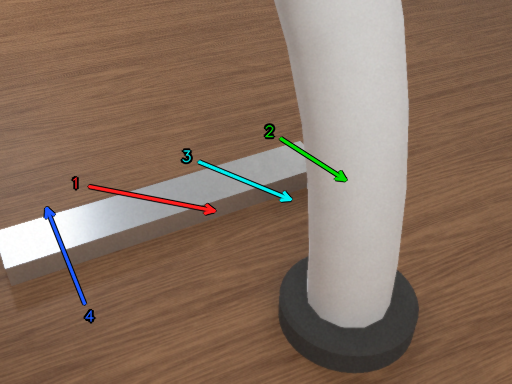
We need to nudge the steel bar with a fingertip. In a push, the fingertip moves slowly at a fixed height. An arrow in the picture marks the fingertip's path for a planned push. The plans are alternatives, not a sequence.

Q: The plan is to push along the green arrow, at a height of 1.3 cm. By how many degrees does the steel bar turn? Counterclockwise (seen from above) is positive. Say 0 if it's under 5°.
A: -21

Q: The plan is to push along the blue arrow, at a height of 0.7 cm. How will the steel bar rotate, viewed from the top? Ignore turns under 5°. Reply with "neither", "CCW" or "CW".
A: CW
